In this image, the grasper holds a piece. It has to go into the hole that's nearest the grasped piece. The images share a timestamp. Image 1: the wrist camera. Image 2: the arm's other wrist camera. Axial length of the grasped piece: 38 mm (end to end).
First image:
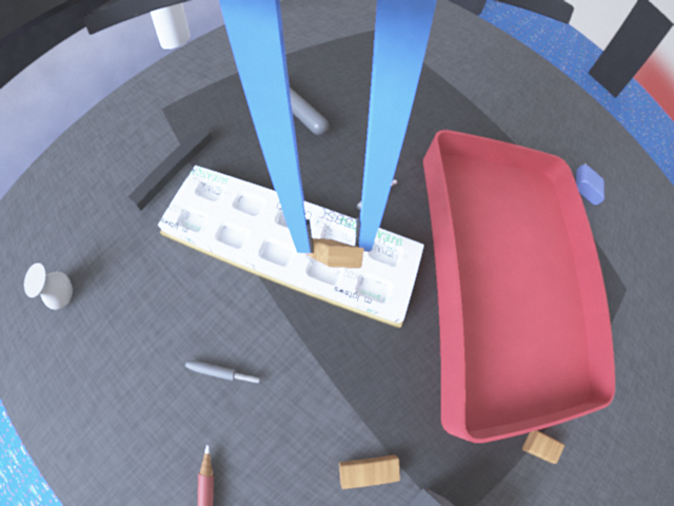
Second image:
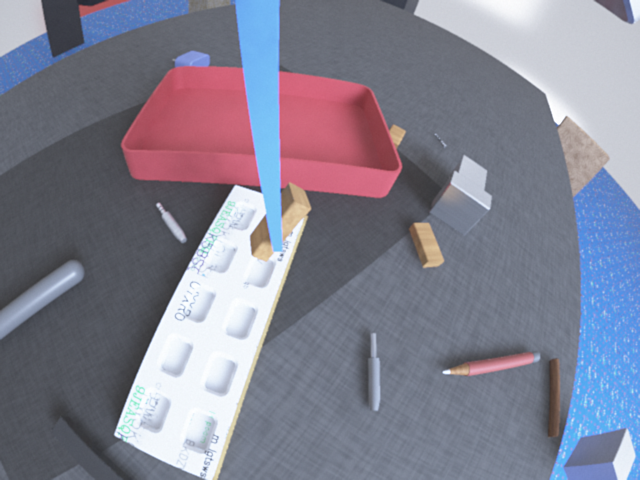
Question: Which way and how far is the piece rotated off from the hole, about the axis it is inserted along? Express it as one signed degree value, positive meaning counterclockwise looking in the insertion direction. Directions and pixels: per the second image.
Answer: +21°
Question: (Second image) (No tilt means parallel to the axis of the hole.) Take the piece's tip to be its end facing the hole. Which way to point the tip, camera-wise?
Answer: Away from the camera.
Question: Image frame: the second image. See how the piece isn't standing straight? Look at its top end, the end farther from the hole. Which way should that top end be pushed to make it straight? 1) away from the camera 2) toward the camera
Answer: 2
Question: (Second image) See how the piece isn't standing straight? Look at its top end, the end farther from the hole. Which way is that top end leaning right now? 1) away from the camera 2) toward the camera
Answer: 1
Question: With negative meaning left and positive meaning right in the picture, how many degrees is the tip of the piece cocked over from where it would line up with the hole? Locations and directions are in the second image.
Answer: -27°
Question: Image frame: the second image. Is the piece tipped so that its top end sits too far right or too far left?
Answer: right
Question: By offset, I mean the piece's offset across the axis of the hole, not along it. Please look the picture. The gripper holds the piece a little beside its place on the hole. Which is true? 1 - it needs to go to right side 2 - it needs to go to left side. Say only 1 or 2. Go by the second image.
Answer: 1
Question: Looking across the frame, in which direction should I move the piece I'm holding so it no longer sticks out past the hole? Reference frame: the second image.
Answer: To the right.
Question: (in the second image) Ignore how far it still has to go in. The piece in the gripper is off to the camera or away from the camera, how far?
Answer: To the camera, 4.8 mm.
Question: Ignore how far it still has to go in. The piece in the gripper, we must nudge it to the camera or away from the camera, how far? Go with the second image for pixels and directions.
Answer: Away from the camera, 4.8 mm.
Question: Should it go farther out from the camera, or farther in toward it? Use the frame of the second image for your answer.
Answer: Farther out from the camera, 4.8 mm.
